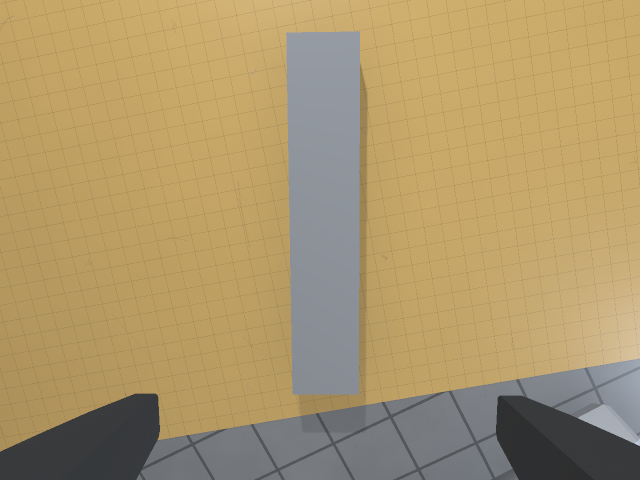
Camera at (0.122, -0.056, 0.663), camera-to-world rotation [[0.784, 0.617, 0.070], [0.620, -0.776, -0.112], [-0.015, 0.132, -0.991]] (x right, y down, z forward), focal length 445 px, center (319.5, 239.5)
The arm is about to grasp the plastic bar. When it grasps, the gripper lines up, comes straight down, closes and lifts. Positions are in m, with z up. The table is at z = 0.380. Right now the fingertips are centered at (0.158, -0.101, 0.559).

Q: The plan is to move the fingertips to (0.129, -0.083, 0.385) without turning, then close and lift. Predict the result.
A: It's held firmly, and lifts cleanly.

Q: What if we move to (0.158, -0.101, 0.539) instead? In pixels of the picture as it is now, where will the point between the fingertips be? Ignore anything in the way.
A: (326, 378)

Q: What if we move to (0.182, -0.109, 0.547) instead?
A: (373, 463)

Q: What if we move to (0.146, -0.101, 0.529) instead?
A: (295, 341)
